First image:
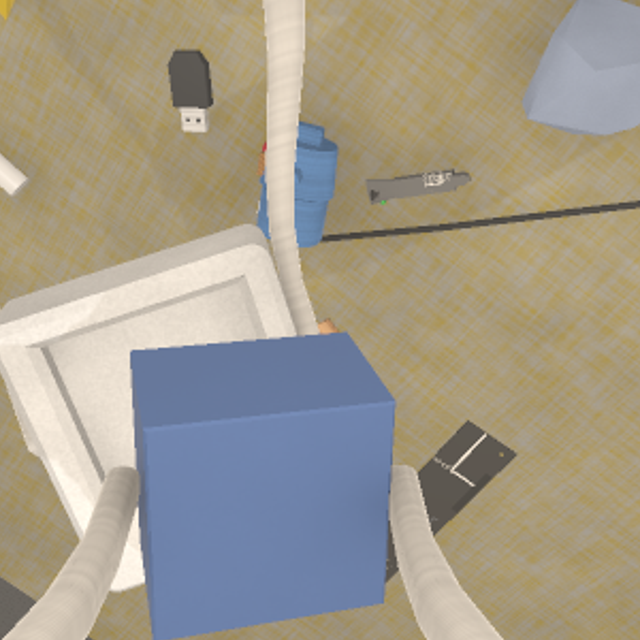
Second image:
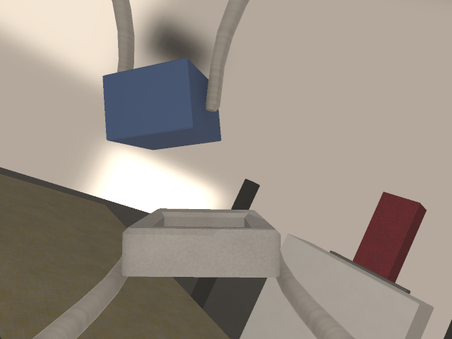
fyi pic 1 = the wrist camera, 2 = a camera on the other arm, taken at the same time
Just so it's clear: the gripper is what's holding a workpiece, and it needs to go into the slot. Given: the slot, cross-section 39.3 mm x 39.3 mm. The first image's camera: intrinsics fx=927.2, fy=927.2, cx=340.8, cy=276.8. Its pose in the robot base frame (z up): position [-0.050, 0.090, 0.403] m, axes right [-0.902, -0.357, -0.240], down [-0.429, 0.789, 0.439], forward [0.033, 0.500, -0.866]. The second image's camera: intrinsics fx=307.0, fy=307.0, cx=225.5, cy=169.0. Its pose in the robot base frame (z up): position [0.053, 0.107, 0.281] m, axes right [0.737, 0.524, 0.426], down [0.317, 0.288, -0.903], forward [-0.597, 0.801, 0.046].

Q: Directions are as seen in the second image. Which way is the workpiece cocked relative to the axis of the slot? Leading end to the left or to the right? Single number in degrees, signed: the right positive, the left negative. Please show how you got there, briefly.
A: Leading end at (169, 140)
20 mm back along its center line: (165, 92)
If it were straight, that would be at (170, 91)
The difference has a component of 5.1 px to the left
At about 2.49 px/mm, that's 5.1 / 2.49 = 2.0 mm
Its tail end leans asin(2.0 / 20) = 6° that way, so its leading end points to the right
Final answer: +6
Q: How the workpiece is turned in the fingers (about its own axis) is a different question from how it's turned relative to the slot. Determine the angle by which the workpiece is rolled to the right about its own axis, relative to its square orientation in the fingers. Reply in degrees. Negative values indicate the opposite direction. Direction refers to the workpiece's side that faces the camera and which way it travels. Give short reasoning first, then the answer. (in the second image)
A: Across its leading end, its midline runs from (133, 146) to (208, 135)
Square in the fingers, that would run from (133, 146) to (208, 135)
So it's rolled about 0°
Final answer: 0
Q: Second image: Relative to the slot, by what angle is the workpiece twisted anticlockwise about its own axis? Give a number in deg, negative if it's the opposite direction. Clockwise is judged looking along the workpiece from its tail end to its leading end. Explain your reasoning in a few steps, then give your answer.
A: Across its leading end, its midline runs from (133, 146) to (208, 135)
Matched to the slot, that would run from (128, 144) to (210, 137)
So it's rolled about 18° clockwise
Final answer: -18
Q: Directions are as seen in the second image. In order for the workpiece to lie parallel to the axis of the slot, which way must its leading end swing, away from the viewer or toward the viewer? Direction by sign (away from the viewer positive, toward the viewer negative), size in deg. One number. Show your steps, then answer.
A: If it were straight, the workpiece would be seen about 96° from end-on
It's seen about 100° from end-on
Its tail end leans 100 - 96 = 4° away from the viewer, so its leading end points toward the viewer
Final answer: +4
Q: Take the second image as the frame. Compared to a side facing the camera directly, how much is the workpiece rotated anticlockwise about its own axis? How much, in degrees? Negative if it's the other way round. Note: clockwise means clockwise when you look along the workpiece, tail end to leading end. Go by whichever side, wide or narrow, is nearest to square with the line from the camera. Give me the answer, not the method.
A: -25
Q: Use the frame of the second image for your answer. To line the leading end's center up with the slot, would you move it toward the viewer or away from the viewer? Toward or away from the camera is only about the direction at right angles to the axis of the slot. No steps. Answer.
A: Away
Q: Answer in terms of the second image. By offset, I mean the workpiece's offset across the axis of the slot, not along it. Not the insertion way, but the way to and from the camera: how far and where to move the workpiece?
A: 5.3 mm farther from the camera
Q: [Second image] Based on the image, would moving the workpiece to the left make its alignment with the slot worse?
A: Yes
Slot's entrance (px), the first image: (174, 407)
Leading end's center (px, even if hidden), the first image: (242, 435)
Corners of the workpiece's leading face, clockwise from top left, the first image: (132, 351), (343, 333), (337, 509), (142, 536)
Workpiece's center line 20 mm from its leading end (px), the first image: (266, 505)
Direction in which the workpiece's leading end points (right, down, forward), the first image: [-0.27, -0.34, 0.90]
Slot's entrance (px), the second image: (203, 218)
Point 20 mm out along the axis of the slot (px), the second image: (204, 171)
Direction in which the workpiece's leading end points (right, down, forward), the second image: [0.09, 0.99, -0.07]
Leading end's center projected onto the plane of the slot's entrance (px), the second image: (167, 220)
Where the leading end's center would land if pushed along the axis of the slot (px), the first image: (232, 355)
